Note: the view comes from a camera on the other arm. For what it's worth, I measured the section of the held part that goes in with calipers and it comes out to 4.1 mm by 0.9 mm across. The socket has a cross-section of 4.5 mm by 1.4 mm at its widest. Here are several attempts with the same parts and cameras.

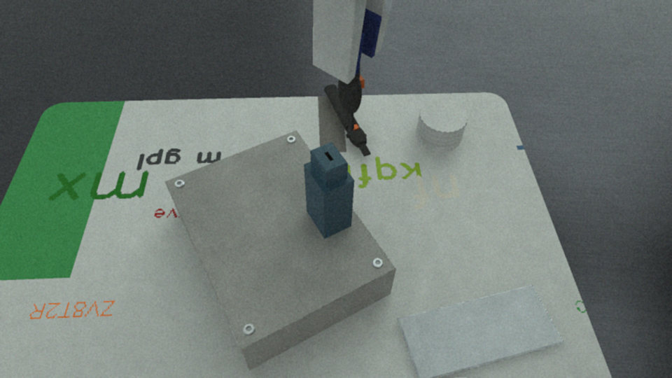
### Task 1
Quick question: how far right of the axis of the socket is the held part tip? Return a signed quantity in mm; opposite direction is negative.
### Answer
7

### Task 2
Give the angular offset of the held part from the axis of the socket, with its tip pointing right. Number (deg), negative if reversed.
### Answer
3

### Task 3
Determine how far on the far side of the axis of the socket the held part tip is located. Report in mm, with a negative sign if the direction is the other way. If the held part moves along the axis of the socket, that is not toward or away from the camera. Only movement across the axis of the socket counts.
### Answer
4
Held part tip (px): (350, 126)
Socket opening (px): (328, 156)
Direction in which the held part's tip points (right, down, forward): [0.03, 0.67, 0.74]

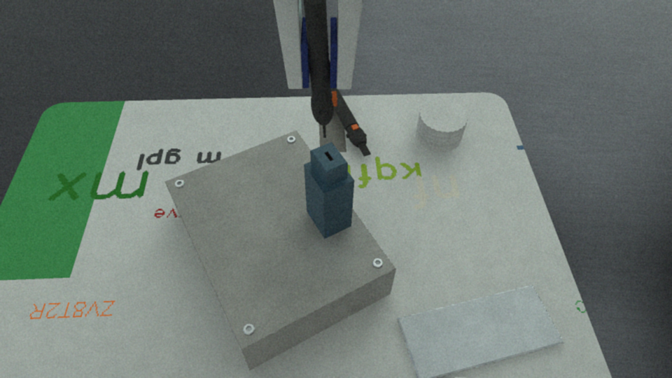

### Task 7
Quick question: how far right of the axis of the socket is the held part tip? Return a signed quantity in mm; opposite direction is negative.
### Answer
-1

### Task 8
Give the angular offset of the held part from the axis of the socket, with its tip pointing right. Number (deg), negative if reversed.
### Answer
2

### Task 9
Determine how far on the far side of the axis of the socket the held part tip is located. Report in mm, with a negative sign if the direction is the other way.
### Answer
0
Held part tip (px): (324, 133)
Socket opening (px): (328, 156)
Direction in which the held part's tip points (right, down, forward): [0.03, 0.51, 0.86]

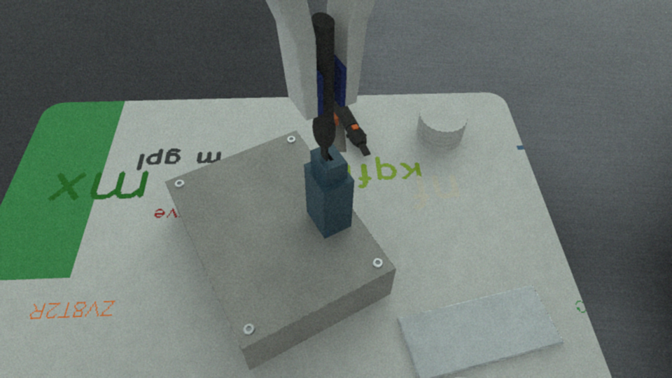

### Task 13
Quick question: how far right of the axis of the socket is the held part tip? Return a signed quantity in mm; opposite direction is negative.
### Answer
-2

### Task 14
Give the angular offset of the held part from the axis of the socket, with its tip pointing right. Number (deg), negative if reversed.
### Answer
0

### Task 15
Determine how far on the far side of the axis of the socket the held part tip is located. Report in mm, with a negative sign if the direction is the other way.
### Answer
-1
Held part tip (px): (324, 157)
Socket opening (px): (328, 156)
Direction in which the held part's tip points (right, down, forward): [-0.01, 0.61, 0.79]

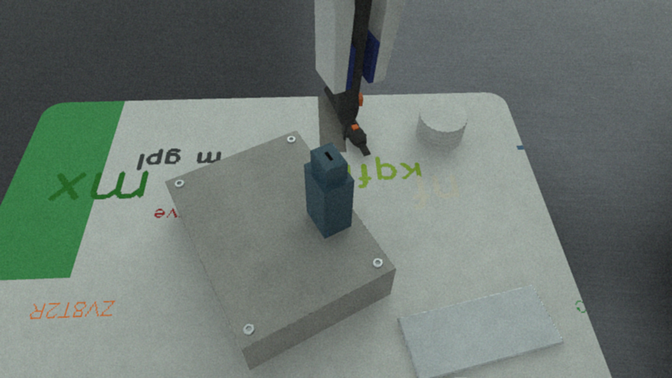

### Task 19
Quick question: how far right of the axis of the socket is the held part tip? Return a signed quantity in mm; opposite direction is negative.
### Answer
5

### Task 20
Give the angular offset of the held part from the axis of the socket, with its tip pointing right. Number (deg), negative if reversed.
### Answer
-4

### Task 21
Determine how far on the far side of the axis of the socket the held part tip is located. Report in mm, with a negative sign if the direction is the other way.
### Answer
5
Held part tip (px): (343, 136)
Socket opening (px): (328, 156)
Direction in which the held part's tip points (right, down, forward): [-0.08, 0.61, 0.79]
